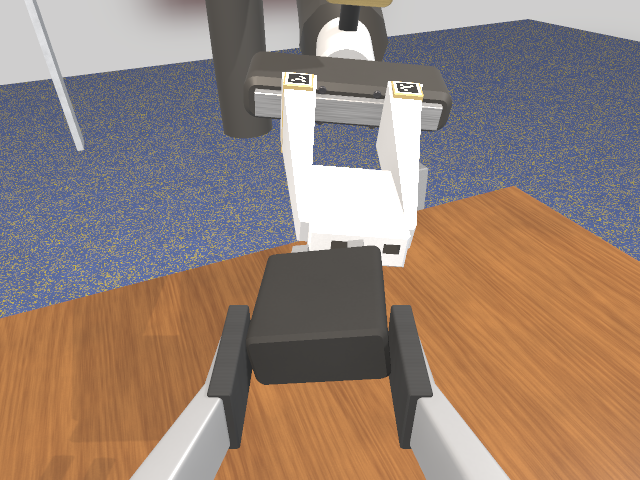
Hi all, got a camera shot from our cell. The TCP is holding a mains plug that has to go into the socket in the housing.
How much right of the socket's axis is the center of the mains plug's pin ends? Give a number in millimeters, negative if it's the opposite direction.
-14.9
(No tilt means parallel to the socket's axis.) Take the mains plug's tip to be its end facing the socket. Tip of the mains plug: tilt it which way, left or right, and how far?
4° to the left
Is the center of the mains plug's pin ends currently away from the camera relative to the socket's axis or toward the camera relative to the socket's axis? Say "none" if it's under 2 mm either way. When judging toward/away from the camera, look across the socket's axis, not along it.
toward
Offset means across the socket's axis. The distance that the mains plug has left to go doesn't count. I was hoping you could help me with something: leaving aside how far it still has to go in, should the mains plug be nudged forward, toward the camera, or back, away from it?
back
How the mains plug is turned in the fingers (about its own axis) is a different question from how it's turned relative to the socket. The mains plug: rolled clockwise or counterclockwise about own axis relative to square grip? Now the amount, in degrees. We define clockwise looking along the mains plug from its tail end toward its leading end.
counterclockwise, 9°
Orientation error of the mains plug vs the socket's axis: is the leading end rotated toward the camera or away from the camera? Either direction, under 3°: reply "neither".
neither
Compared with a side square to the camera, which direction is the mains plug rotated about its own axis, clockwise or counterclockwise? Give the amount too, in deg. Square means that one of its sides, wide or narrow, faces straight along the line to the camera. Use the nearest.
counterclockwise, 13°
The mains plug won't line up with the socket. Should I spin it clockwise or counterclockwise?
Spin it 14° clockwise.
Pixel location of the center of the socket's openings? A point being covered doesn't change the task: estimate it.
(365, 247)
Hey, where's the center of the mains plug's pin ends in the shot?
(328, 246)
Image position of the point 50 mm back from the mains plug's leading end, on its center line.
(320, 335)
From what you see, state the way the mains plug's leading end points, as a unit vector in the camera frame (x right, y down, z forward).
[0.07, -0.54, 0.84]
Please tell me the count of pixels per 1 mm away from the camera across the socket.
2.0
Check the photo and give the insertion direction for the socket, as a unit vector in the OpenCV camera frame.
[0.00, -0.54, 0.84]
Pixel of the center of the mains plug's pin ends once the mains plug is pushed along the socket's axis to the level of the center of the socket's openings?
(328, 236)
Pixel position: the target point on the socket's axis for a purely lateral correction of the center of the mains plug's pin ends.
(366, 257)
